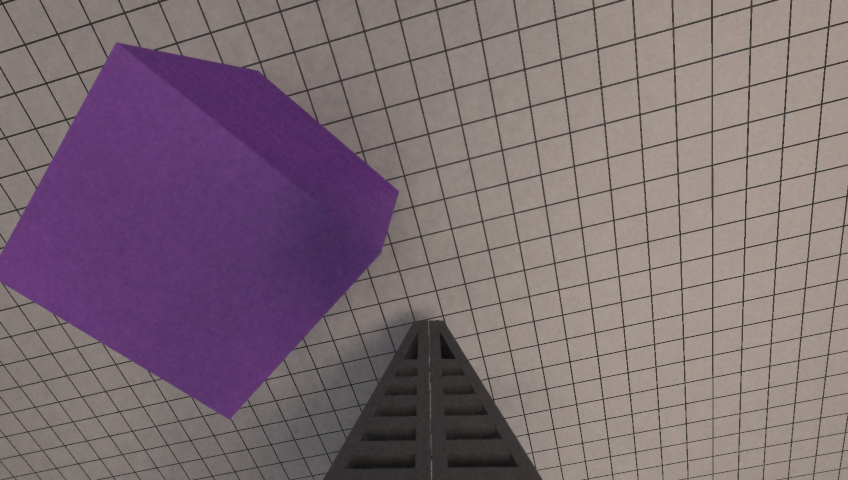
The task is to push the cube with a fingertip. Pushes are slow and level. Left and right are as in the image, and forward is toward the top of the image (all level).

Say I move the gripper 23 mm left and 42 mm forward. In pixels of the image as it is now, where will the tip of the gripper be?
(350, 211)

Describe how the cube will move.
It slides, and turns counterclockwise by about 15° (seen from above).
